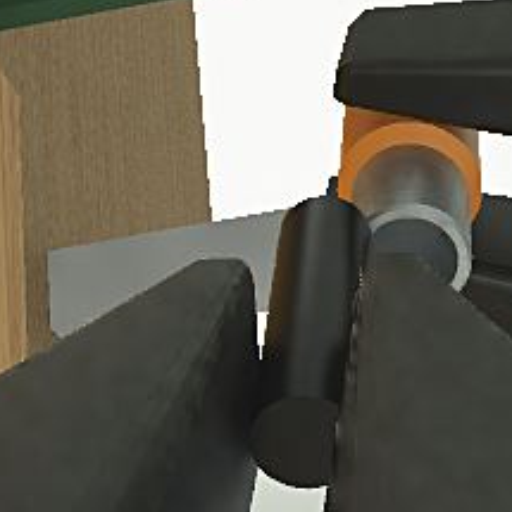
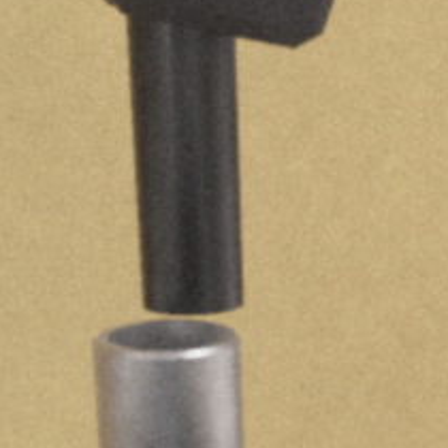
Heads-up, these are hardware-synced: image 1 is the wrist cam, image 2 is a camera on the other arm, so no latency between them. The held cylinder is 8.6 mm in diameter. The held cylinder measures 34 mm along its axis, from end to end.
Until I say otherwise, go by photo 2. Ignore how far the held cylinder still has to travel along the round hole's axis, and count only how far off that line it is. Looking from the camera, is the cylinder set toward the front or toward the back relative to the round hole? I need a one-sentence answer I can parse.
It is set toward the back.
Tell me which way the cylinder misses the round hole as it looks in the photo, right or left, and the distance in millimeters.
Right, 2.3 millimeters
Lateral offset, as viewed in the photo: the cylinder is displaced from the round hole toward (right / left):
Right
